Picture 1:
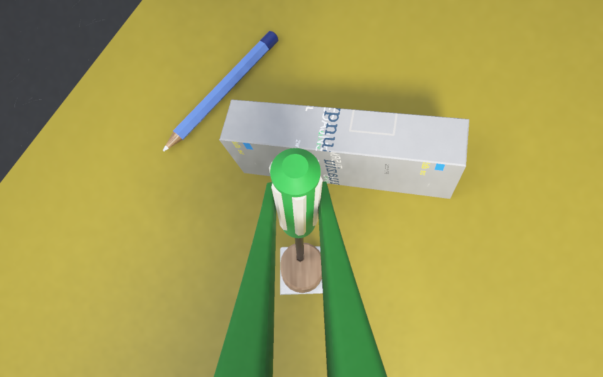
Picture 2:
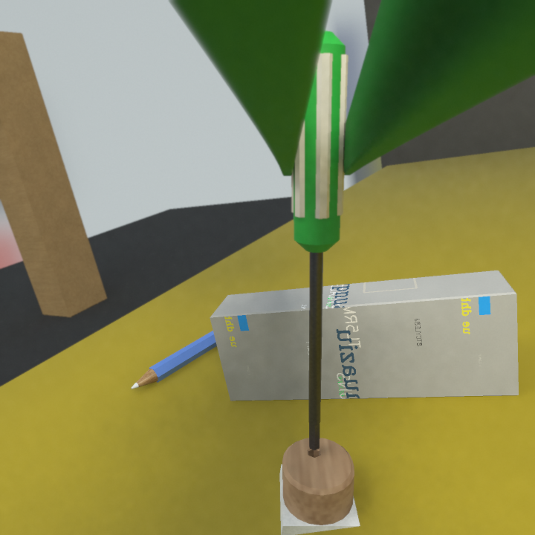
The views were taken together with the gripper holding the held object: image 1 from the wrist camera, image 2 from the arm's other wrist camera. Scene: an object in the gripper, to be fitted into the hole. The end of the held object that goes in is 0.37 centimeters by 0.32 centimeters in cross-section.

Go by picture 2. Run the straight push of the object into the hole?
No. Tilt the object's tail end 2.0° farther from the camera, pivoting on its tip. Then slide it straight in.

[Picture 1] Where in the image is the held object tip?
(300, 256)

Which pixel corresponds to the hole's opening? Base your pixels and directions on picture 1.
(300, 257)

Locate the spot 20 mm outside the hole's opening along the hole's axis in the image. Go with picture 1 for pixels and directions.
(300, 248)

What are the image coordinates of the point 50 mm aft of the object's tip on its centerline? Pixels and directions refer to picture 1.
(299, 234)

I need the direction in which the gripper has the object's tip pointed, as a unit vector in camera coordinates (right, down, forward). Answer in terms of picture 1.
[0.01, 0.34, 0.94]

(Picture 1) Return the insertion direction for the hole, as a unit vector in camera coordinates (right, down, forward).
[0.00, 0.37, 0.93]

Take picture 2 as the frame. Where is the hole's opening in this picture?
(314, 452)

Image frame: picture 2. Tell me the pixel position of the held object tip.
(314, 446)

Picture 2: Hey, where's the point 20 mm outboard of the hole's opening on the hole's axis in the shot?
(315, 399)

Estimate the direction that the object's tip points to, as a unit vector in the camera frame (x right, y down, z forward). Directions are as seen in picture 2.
[0.03, 0.94, 0.33]

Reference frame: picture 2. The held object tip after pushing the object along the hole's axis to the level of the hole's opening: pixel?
(314, 452)

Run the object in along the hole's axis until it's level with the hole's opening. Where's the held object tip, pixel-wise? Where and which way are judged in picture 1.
(300, 257)
